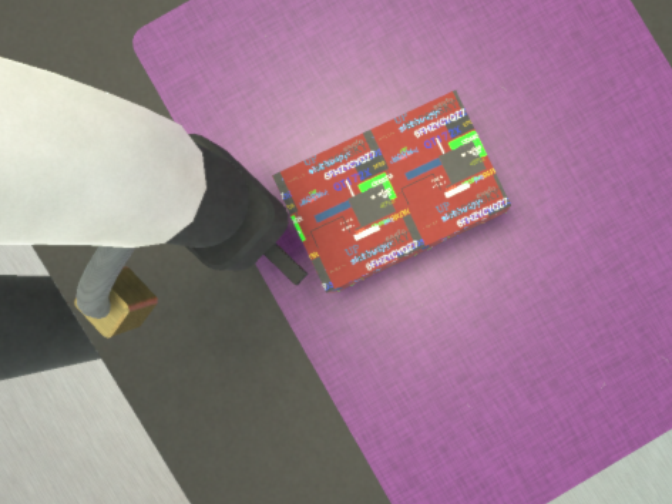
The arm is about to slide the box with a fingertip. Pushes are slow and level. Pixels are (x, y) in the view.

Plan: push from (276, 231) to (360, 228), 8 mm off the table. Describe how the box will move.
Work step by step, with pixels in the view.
In the view, it goes mostly right.
The center of mass is at (394, 194).
The push's line passes below the center of mass.
Pushing right, below the center of mass, turns it counterclockwise.
Answer: It slides, and turns counterclockwise by about 20° (seen from above).
